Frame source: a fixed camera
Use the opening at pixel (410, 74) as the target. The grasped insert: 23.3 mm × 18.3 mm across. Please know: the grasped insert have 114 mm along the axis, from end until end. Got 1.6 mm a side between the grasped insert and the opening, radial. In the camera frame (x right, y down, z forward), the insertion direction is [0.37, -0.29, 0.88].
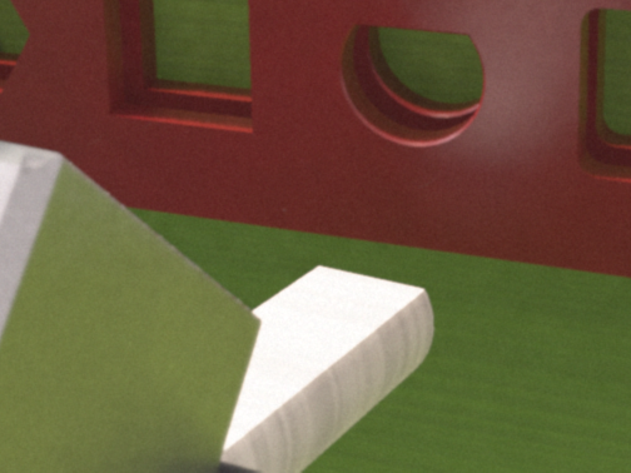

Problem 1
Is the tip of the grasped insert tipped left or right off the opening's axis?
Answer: right
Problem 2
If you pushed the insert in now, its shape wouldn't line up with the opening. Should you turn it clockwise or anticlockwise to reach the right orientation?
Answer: Turn it anticlockwise.
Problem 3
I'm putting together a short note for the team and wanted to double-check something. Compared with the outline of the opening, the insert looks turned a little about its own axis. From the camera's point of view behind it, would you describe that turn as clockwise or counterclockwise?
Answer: Clockwise
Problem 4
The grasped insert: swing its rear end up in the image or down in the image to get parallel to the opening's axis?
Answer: down
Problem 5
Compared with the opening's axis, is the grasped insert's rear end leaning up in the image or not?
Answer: yes
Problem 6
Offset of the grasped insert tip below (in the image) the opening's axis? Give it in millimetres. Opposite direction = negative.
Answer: 31
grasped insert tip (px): (368, 315)
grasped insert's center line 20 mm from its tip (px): (318, 354)
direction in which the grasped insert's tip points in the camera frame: [0.44, -0.15, 0.89]
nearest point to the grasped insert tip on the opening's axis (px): (347, 142)
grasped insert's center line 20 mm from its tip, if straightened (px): (327, 371)
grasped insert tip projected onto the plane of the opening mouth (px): (428, 234)
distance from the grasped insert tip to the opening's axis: 31 mm
